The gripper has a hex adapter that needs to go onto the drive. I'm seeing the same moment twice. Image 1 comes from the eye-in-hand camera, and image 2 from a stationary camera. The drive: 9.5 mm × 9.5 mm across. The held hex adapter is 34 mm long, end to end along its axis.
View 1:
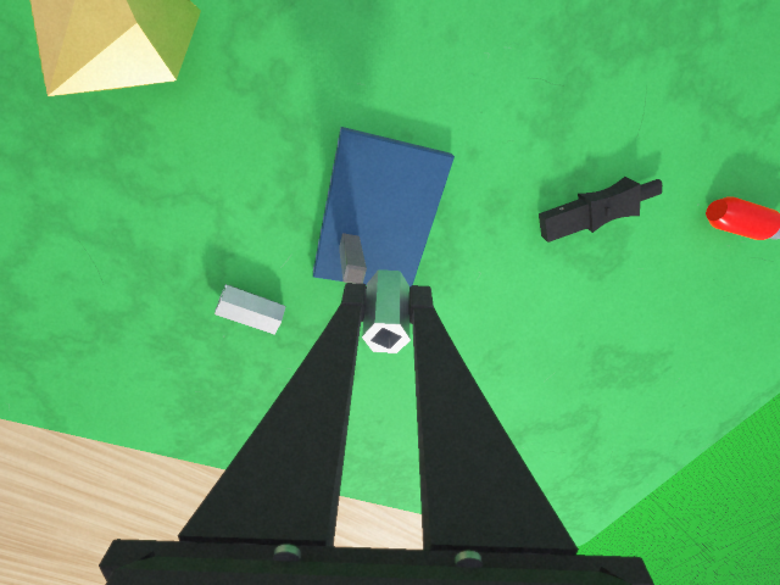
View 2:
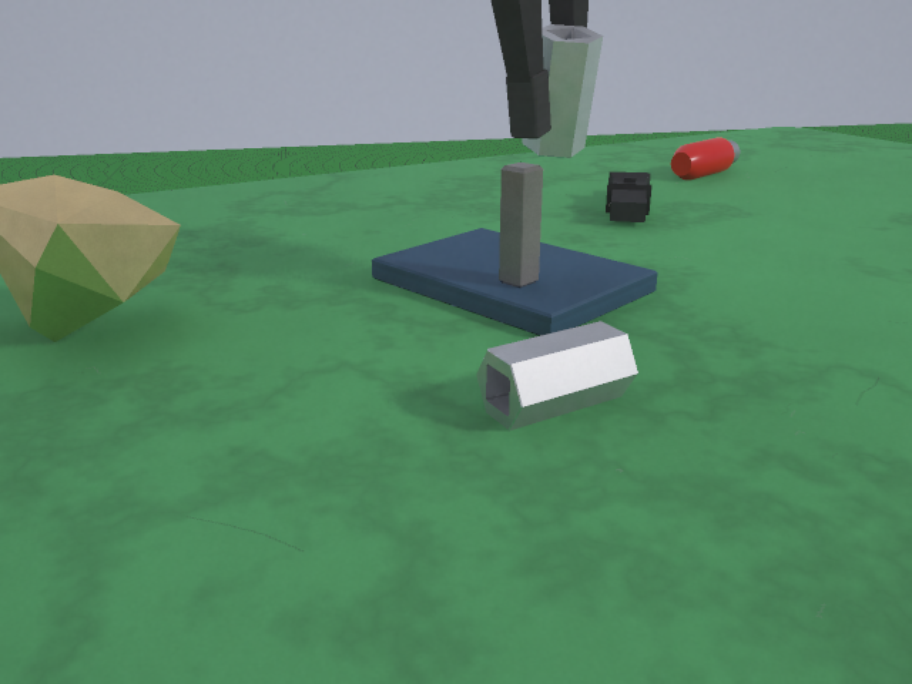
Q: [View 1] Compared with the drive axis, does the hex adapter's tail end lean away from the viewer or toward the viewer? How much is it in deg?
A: away, 8.0°

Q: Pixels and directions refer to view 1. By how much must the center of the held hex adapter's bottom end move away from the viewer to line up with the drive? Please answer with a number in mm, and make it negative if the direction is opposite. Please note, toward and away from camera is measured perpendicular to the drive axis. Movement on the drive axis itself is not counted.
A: -6.0

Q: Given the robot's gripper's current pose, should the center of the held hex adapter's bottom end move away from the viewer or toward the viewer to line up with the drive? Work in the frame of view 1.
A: toward

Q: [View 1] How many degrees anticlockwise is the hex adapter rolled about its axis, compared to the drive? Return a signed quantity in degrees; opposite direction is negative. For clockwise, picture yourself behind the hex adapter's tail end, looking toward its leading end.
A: -18.0

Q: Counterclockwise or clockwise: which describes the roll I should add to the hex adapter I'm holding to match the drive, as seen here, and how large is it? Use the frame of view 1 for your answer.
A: Counterclockwise, 18.0°.

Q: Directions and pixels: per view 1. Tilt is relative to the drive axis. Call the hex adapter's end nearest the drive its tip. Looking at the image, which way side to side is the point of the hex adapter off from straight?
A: Right
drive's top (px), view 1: [355, 276]
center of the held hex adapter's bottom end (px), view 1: [388, 284]
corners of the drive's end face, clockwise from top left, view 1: [348, 267], [365, 270], [361, 284], [344, 282]
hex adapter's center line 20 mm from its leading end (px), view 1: [387, 314]
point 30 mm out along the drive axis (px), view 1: [361, 312]
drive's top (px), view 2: [522, 165]
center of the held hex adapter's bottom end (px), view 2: [553, 146]
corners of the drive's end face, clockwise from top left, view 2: [503, 165], [520, 161], [540, 165], [523, 168]
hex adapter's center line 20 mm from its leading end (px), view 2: [562, 82]
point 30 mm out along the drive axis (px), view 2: [525, 59]
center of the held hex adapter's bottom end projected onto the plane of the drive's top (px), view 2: [552, 158]
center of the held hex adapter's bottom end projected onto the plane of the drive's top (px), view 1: [387, 280]

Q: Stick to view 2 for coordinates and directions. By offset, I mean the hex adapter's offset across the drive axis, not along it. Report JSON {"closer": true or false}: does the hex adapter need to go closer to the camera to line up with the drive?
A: {"closer": true}

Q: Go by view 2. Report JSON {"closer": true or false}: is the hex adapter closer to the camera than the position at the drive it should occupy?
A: {"closer": false}
